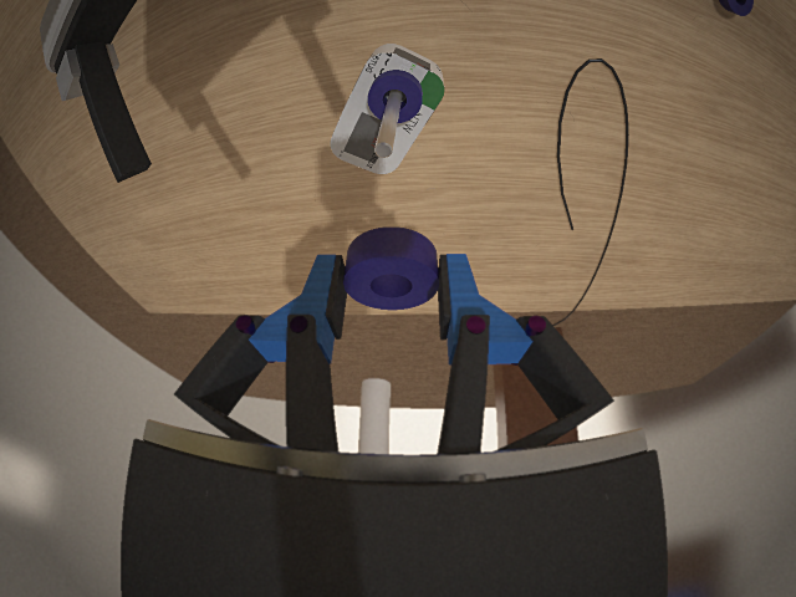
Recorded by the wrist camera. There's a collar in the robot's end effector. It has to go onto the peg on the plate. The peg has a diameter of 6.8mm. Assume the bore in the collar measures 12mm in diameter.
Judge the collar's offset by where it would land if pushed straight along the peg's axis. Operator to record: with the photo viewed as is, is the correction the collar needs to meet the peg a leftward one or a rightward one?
Leftward
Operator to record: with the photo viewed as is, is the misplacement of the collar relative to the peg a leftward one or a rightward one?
Rightward
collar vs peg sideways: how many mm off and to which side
8.1 mm, right
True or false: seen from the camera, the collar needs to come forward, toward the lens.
True
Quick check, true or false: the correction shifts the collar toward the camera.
True
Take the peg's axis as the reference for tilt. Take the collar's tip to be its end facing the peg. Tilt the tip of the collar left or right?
Right
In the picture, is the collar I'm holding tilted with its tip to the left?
Yes
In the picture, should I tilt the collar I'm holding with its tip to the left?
No
